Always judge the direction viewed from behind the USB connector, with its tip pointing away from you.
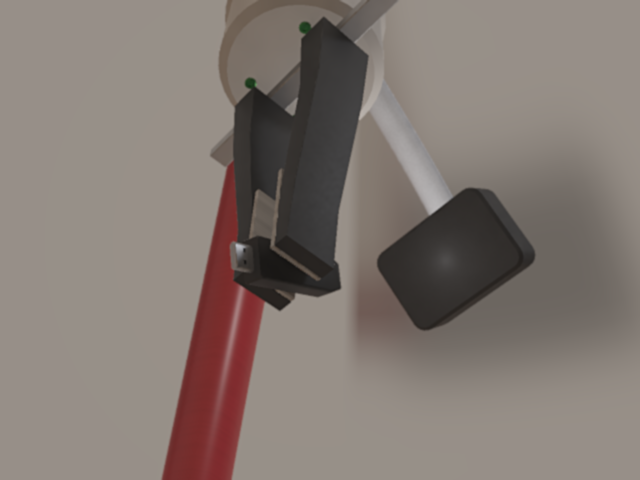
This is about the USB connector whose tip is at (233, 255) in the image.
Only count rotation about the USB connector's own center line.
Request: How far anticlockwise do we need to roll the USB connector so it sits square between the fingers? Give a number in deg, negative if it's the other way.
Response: -17

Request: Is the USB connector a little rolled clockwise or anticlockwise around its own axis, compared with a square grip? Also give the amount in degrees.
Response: anticlockwise, 17°
